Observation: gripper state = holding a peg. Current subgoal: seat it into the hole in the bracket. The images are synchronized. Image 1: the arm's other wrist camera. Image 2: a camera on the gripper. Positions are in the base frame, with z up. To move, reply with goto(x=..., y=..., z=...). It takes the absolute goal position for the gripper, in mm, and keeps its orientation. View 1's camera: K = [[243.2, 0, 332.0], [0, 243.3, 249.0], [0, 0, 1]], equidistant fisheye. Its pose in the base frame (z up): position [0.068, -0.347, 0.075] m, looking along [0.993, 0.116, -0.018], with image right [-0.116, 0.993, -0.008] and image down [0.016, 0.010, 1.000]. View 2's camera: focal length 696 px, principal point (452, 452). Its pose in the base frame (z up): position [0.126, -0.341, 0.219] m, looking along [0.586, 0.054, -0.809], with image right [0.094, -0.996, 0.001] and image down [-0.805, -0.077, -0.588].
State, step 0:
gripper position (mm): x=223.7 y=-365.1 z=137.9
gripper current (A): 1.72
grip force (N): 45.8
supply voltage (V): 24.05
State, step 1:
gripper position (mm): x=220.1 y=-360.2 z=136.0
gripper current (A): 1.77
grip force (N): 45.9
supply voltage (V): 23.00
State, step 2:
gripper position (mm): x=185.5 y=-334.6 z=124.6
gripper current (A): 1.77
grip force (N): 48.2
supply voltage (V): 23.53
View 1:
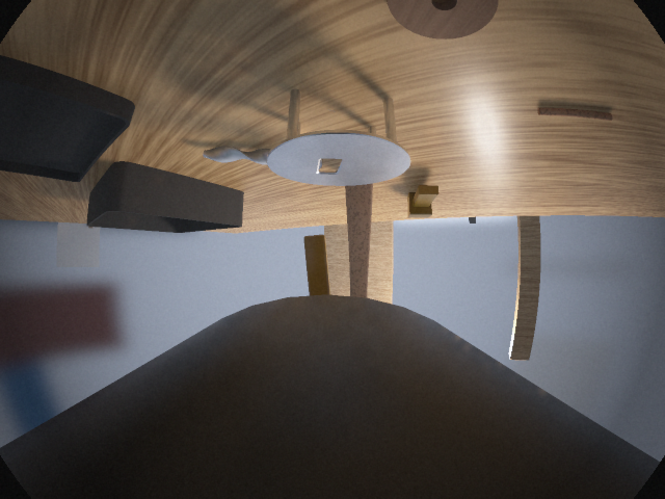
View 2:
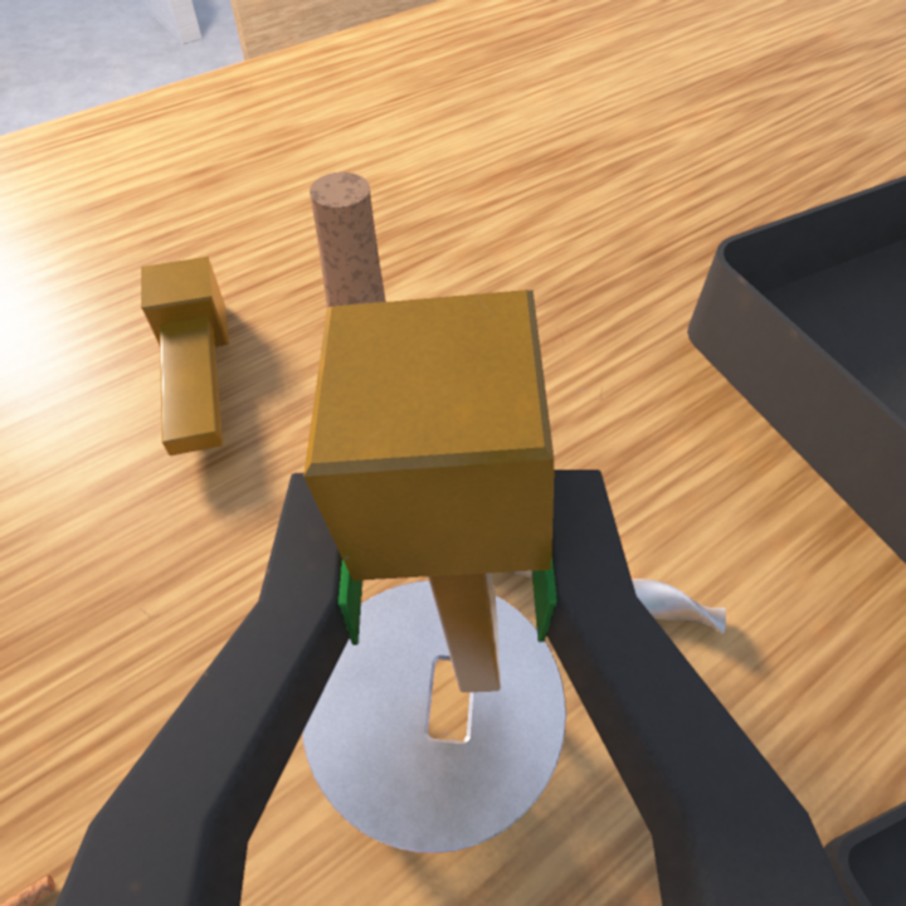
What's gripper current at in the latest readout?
1.77 A
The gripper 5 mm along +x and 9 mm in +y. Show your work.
Now at x=185.5 y=-334.6 z=124.6
Move by x=5.0 y=9.0 z=0.0
x: 185.5 + 5.0 = 190.5
y: -334.6 + 9.0 = -325.6
z: 124.6 + 0.0 = 124.6
Answer: goto(x=190.5, y=-325.6, z=124.6)
